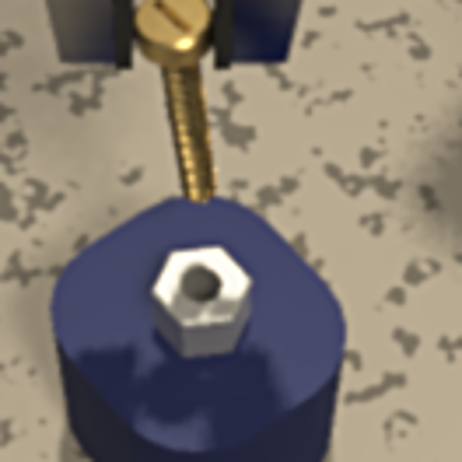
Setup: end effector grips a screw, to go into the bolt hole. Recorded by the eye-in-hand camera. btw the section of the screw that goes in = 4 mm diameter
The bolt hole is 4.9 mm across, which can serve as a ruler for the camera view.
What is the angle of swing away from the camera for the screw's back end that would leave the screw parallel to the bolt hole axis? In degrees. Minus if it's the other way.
0
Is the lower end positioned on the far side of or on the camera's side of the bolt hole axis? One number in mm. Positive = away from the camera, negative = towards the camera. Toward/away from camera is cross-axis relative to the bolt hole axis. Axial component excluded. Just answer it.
5
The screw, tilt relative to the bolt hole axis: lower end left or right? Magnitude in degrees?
5° right
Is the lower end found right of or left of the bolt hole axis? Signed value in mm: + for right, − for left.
0
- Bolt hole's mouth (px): (201, 284)
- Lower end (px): (199, 189)
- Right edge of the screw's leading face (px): (217, 188)
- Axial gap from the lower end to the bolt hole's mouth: 12 mm
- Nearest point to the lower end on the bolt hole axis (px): (201, 227)
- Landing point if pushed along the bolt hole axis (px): (199, 247)
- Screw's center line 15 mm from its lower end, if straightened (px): (198, 104)
